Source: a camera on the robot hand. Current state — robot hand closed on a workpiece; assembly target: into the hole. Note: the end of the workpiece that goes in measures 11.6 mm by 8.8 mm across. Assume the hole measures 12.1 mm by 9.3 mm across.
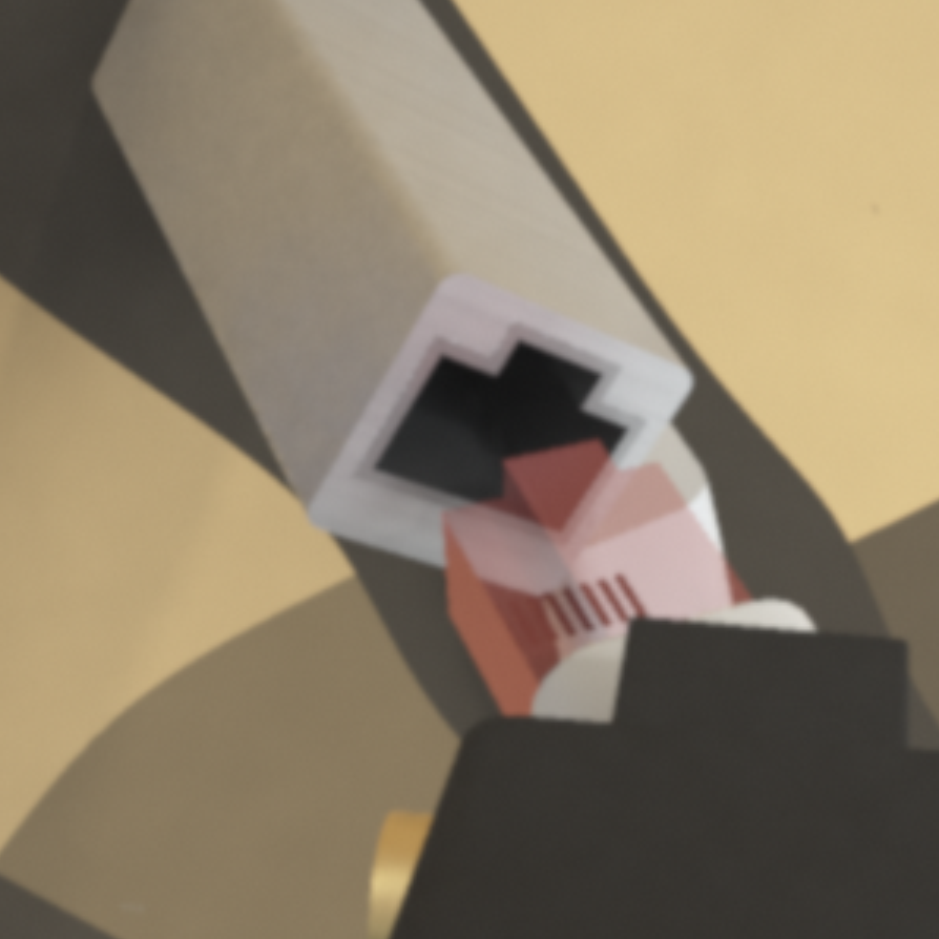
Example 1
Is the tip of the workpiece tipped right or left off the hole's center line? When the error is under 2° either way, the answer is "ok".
ok
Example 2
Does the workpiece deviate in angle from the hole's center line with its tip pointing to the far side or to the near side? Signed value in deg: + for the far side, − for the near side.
0
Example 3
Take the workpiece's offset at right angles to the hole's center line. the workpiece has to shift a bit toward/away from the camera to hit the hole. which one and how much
toward, 2.9 mm
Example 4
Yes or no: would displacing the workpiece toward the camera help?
Yes
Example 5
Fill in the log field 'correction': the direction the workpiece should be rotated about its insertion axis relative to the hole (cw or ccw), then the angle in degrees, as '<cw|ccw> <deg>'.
cw 34
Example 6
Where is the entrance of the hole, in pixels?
(504, 447)
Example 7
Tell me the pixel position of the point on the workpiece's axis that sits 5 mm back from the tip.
(588, 595)
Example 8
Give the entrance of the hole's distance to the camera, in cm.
10.6 cm
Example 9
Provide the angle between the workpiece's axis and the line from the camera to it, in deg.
43
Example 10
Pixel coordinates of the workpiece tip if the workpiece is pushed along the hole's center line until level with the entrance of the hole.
(522, 487)
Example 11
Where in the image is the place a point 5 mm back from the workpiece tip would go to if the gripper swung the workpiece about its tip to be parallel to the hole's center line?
(588, 595)
